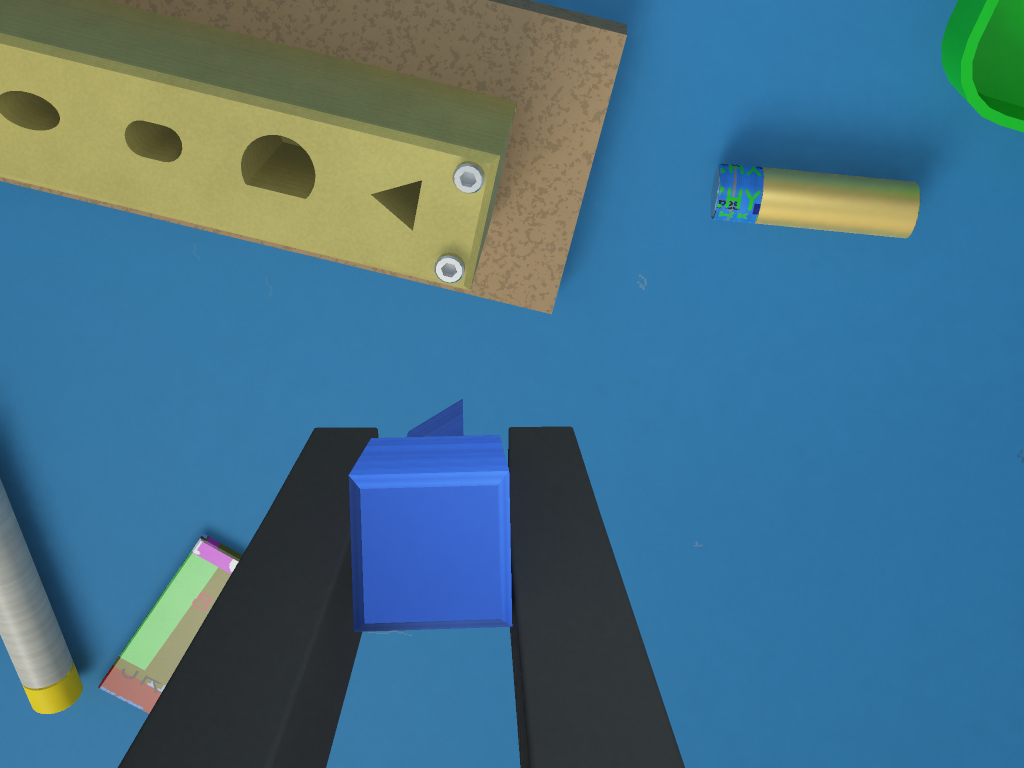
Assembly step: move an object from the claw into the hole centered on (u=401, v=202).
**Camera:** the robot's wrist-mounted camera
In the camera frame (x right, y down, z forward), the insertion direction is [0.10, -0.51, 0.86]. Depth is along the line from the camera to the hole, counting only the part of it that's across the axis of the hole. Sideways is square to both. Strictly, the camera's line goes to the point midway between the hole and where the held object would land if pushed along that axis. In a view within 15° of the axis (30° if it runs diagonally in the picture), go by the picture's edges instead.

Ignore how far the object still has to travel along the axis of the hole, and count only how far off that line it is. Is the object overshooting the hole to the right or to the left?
right

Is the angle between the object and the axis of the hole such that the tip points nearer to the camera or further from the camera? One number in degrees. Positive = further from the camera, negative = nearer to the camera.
+26.7

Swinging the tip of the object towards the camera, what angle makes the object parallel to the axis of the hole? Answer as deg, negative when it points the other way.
+26.7

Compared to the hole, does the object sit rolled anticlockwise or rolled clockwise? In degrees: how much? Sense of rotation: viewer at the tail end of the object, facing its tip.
14.2° anticlockwise

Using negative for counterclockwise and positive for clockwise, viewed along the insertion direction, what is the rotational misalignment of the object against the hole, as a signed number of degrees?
-14.2°

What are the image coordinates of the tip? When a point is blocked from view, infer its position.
(445, 430)

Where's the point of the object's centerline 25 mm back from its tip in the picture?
(442, 454)

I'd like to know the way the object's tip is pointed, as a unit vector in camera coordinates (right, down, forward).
[-0.05, -0.09, 1.00]

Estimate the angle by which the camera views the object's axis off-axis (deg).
7.5

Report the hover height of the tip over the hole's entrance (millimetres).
82.0

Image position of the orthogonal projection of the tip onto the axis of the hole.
(304, 394)

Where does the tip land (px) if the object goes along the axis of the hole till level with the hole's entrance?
(500, 228)

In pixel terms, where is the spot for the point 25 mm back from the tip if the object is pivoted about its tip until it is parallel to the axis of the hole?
(417, 530)

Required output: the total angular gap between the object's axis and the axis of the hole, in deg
26.8
